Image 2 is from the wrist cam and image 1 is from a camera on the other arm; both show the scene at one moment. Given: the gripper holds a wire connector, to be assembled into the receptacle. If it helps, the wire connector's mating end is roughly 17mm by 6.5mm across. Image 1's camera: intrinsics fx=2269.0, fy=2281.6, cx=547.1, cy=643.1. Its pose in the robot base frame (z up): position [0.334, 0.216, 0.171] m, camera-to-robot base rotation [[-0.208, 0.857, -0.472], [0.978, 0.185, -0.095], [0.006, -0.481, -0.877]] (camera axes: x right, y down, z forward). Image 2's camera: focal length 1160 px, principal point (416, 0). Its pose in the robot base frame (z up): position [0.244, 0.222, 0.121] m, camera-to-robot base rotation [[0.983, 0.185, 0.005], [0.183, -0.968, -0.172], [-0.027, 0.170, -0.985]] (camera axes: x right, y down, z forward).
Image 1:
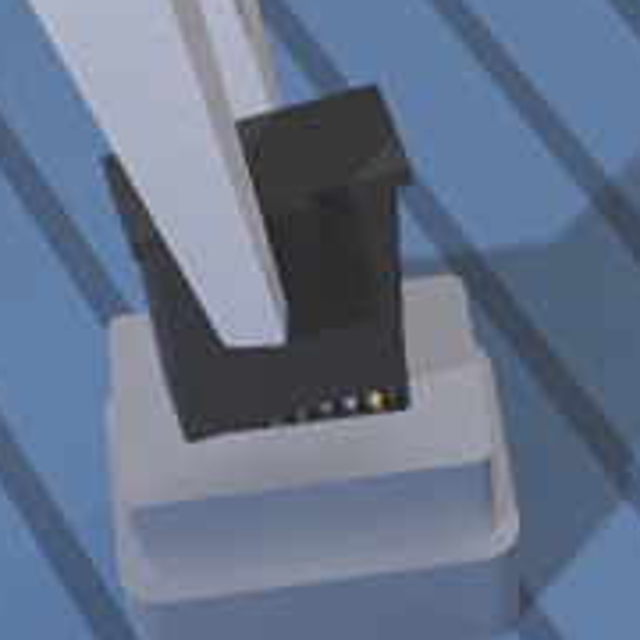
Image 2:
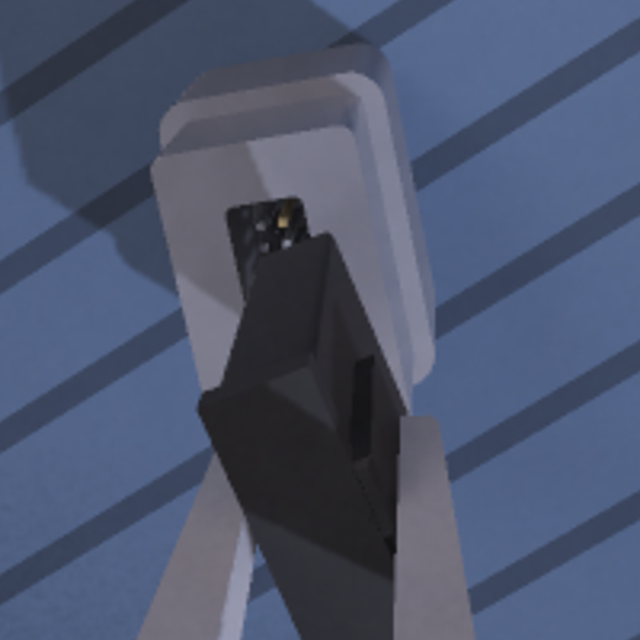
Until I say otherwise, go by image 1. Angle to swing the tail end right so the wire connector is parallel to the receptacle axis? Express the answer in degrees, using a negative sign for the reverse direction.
-1
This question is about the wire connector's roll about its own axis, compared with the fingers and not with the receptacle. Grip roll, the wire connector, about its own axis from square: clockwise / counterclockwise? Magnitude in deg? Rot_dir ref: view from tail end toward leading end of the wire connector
20° counterclockwise
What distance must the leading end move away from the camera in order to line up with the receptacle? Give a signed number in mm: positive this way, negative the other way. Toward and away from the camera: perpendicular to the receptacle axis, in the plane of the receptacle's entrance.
5
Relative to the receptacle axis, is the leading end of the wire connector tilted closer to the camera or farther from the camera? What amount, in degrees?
3° farther
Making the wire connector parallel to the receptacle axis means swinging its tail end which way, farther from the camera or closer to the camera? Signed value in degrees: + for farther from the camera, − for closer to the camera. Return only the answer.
3
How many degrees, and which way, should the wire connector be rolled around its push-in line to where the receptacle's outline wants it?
11° clockwise.
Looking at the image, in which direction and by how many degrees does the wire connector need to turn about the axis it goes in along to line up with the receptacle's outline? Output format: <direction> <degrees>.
clockwise 11
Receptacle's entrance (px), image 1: (297, 387)
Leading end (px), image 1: (285, 378)
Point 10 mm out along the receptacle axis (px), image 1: (285, 309)
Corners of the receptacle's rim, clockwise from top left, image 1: (181, 365), (402, 337), (413, 409), (189, 438)
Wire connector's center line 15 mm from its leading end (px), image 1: (269, 258)
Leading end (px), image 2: (333, 336)
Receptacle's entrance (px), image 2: (282, 294)
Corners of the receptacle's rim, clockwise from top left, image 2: (223, 208), (301, 194), (340, 379), (264, 391)
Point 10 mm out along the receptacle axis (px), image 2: (265, 347)
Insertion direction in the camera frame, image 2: [0.03, -0.17, 0.99]
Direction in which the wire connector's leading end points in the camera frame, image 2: [-0.02, -0.15, 0.99]
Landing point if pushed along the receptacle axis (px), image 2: (343, 291)
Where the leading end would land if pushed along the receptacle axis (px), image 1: (296, 444)
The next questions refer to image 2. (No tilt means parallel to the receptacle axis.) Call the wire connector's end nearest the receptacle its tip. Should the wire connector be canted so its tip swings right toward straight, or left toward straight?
Right
